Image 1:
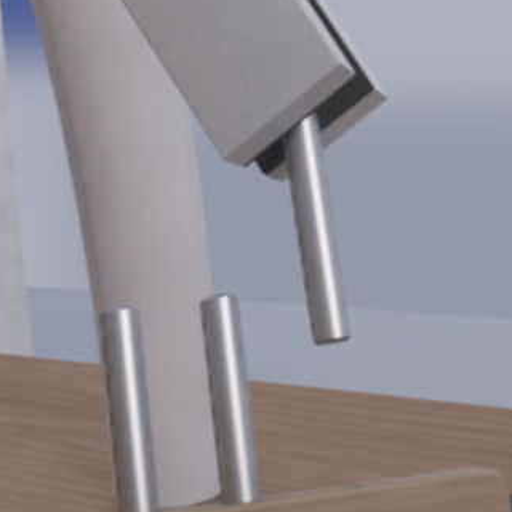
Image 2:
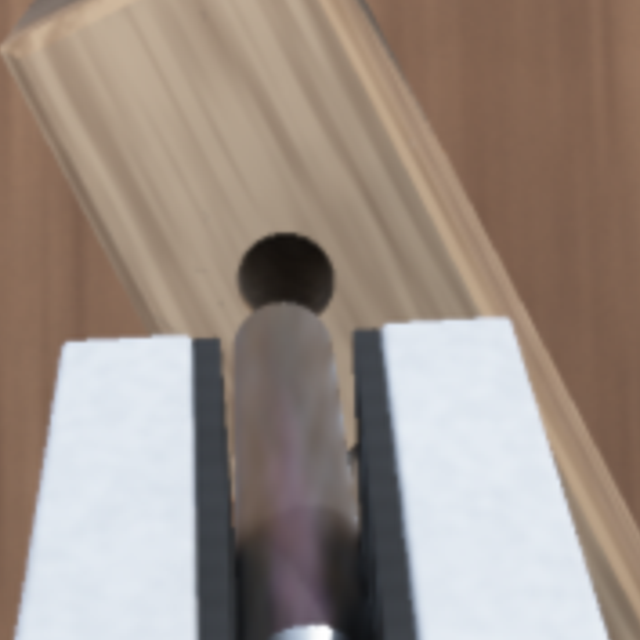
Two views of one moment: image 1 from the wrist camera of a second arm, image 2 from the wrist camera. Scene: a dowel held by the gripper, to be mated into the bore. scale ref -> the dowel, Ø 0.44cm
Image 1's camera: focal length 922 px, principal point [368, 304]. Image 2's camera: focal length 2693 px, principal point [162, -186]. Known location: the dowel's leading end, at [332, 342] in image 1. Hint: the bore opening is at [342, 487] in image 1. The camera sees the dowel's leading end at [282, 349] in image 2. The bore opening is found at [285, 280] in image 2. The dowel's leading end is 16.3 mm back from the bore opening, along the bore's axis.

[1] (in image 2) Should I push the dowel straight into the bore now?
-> No. Tilt the dowel's tail end 3° to the left, pivoting on its tip. Move the dowel 1.2 mm toward the bottom of the picture. Then slide it straight in.
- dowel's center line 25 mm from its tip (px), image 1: [300, 132]
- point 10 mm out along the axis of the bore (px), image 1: [331, 399]
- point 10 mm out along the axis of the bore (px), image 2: [281, 336]
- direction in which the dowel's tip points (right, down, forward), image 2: [0.02, -0.09, 1.00]
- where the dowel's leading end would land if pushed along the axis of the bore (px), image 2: [289, 257]
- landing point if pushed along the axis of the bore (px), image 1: [351, 486]
